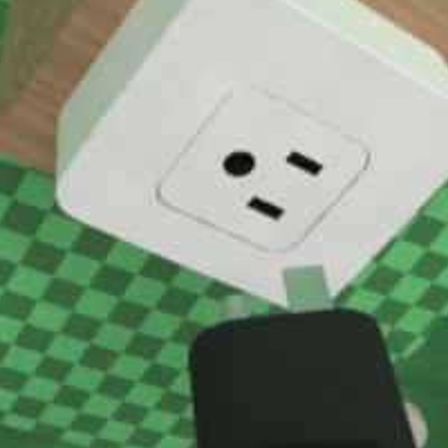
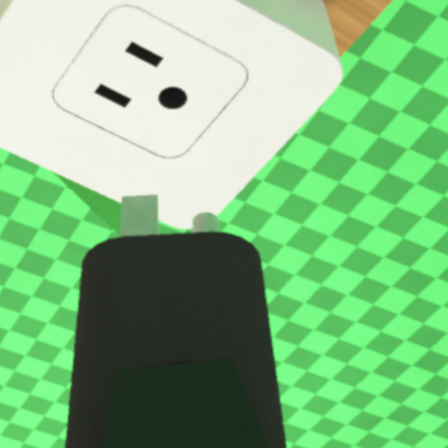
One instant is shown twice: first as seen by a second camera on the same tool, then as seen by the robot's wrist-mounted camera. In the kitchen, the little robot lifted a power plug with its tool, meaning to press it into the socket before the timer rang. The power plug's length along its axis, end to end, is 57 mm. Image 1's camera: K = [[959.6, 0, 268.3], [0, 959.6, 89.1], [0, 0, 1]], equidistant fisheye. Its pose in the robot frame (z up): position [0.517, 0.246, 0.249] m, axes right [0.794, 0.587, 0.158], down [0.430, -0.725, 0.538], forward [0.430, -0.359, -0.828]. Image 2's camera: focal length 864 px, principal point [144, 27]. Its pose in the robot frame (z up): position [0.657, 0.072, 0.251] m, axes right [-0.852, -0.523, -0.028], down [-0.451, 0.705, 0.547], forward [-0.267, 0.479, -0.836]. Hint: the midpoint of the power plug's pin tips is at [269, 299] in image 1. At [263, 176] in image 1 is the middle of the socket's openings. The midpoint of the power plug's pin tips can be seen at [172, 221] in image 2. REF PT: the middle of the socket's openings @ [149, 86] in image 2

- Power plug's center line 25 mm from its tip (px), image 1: [294, 422]
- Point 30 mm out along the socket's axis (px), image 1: [291, 284]
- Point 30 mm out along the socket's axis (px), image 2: [145, 185]
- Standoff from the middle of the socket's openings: 36.0 mm
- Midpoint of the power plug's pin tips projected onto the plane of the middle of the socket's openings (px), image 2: [172, 96]
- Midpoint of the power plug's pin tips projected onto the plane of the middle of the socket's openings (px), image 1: [239, 165]
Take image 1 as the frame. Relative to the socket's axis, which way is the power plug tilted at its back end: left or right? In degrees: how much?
Left, 1.2 degrees
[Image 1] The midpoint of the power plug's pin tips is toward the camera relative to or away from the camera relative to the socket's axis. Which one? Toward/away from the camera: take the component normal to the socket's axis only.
Toward
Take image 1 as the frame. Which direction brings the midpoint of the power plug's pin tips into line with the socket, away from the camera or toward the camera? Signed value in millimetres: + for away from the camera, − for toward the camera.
3.9
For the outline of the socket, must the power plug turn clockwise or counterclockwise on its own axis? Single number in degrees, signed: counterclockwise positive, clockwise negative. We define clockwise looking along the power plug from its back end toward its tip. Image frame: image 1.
-36.5
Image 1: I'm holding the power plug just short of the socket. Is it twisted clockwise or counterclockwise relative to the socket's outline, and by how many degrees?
Counterclockwise, 36.5 degrees.
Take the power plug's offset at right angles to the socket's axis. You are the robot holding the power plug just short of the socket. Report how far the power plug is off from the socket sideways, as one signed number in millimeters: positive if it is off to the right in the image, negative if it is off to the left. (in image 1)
-4.0 mm
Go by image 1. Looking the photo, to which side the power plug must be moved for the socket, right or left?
Right
